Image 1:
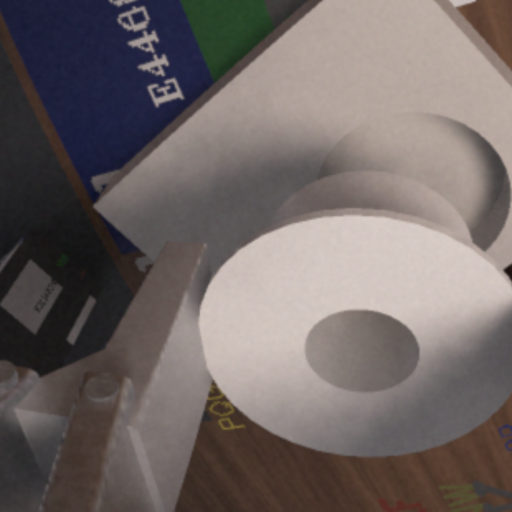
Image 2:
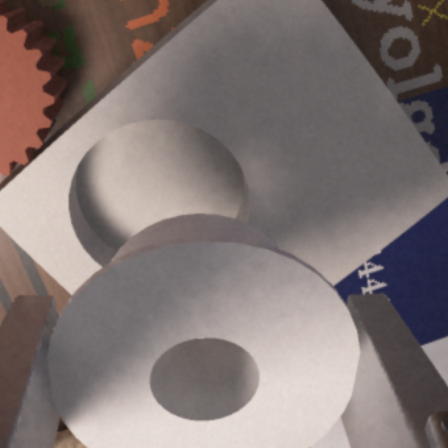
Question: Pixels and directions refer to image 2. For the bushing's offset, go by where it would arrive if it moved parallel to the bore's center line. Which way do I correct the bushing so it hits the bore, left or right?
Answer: left
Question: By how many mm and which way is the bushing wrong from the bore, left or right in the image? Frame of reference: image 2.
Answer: 8 mm right
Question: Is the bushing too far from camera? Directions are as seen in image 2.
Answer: Yes
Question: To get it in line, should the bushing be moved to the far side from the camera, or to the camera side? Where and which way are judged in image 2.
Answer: To the camera side, 7 mm.
